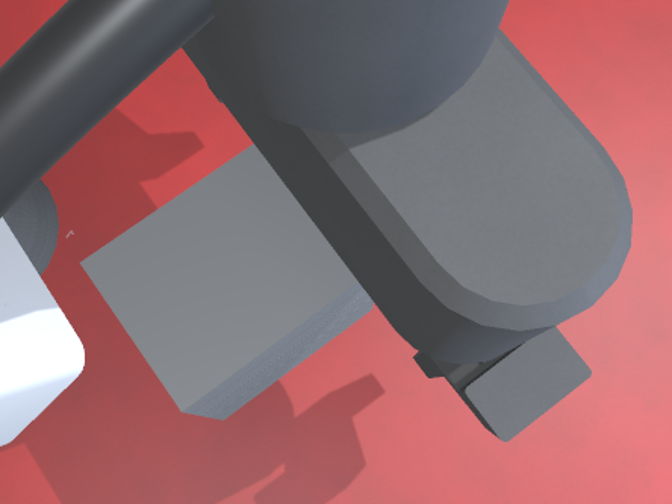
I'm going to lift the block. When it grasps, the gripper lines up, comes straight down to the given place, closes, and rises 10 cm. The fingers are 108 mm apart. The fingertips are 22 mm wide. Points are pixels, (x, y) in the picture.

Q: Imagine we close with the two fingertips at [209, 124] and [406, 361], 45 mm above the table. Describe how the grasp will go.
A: It's held firmly, and lifts cleanly.
